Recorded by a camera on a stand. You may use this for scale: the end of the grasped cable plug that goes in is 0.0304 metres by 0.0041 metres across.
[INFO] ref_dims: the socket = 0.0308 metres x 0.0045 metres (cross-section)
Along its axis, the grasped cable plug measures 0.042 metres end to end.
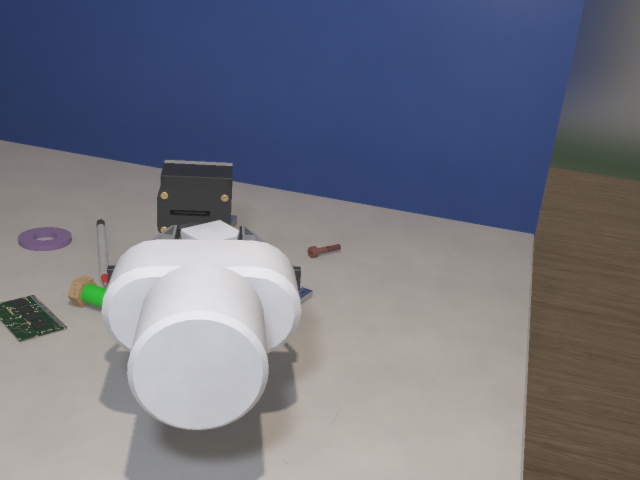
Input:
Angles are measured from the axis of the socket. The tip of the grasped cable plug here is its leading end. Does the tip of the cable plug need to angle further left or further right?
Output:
Further right
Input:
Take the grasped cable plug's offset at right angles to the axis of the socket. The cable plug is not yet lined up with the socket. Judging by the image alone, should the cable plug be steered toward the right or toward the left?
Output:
Toward the left
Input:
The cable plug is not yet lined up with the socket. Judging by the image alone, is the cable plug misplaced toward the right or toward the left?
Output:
Toward the right
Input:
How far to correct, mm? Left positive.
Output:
3 mm
